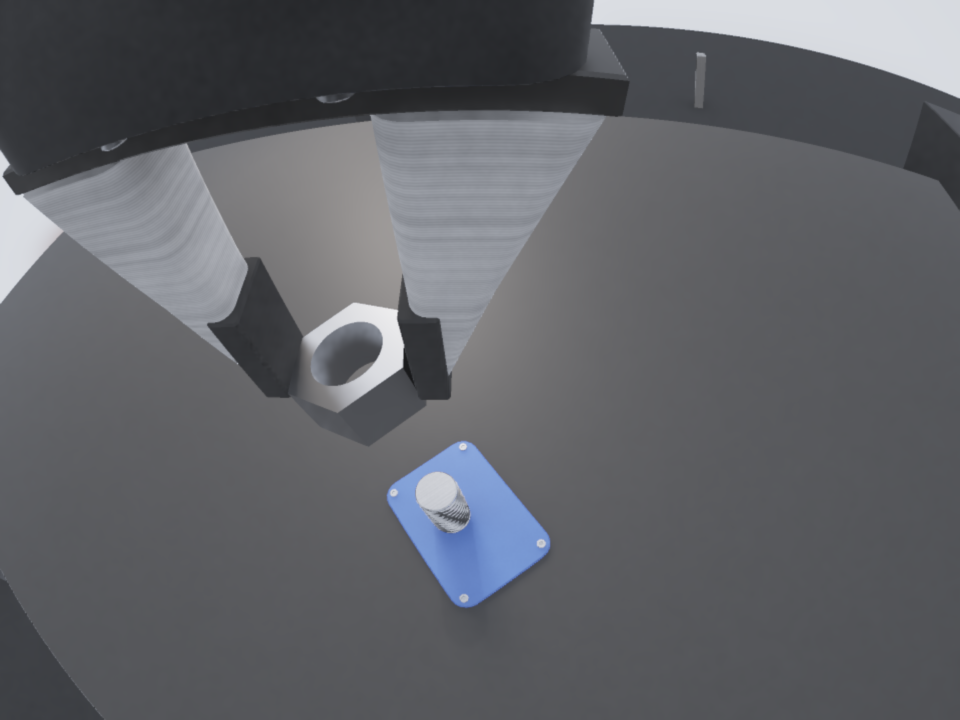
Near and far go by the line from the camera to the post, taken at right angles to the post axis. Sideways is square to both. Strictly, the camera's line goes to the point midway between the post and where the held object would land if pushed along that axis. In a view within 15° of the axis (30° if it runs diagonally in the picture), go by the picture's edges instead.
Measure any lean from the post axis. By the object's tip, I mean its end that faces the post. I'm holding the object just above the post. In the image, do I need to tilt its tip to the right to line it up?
No
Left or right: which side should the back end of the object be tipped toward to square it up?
Right
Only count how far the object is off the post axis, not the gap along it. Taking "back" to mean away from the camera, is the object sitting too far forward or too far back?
too far forward
